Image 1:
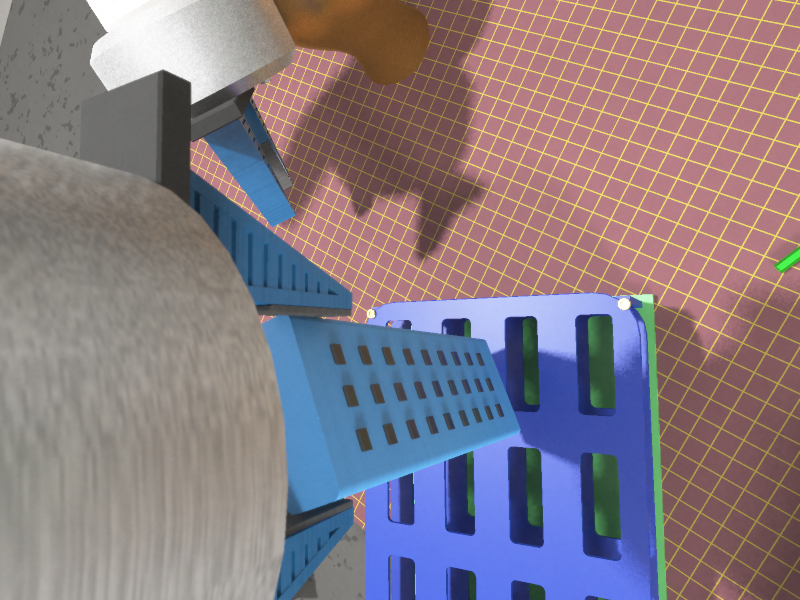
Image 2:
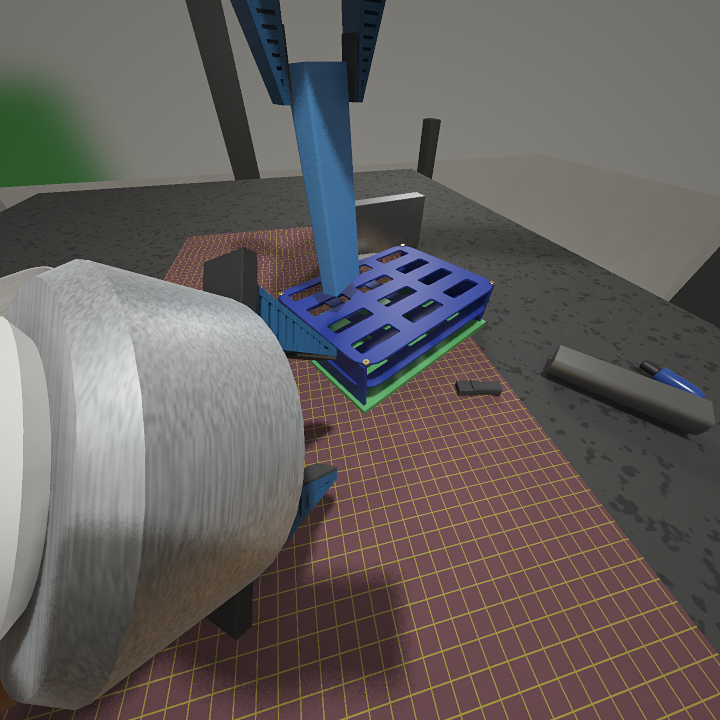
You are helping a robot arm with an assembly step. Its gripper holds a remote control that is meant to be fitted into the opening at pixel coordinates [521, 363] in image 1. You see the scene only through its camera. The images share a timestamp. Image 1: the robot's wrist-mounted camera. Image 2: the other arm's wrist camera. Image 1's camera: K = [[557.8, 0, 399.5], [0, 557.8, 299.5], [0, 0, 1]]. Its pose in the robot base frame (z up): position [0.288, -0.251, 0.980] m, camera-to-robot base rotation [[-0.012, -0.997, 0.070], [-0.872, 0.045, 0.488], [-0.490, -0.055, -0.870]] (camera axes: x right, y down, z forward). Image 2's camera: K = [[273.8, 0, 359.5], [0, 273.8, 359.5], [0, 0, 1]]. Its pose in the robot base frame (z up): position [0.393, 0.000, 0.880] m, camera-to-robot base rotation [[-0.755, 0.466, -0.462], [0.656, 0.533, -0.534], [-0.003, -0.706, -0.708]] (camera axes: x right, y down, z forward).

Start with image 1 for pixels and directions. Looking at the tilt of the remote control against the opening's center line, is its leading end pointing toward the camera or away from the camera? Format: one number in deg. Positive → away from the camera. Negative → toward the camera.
2
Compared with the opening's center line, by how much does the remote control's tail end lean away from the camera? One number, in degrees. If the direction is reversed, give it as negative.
-2
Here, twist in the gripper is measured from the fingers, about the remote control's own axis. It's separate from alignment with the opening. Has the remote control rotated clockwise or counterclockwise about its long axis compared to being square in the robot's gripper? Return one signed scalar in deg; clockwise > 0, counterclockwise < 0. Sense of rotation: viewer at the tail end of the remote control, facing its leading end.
-22
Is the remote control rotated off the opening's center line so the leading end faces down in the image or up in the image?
Down
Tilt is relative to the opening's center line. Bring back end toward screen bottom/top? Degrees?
Toward screen bottom, 3°
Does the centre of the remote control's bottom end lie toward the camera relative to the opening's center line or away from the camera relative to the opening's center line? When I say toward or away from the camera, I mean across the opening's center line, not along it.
Away
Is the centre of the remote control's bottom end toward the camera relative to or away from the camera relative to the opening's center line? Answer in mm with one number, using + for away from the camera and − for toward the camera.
9.9
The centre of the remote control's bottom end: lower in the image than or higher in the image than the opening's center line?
Lower
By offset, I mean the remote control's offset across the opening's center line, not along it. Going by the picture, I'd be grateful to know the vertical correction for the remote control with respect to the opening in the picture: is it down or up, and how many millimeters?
Up, 8.0 mm
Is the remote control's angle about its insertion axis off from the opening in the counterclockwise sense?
Yes.
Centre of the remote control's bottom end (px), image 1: [487, 389]
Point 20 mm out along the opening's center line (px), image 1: [506, 365]
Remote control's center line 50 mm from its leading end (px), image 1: [437, 395]
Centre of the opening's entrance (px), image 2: [329, 304]
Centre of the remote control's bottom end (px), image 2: [342, 282]
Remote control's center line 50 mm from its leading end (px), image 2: [334, 220]
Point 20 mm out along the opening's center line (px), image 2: [327, 284]
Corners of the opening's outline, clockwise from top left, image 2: [305, 309], [342, 292], [352, 299], [314, 317]
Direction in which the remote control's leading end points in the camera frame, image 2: [0.05, 0.69, 0.72]
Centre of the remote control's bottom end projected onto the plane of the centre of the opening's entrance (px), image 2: [343, 304]
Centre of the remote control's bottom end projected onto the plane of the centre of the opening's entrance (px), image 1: [504, 385]
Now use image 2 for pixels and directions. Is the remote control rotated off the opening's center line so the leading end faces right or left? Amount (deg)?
Right, 3°
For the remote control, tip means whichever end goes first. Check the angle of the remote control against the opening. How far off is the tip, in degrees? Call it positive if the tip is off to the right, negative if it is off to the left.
+3°
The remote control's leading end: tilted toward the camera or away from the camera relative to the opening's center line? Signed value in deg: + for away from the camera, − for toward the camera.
1
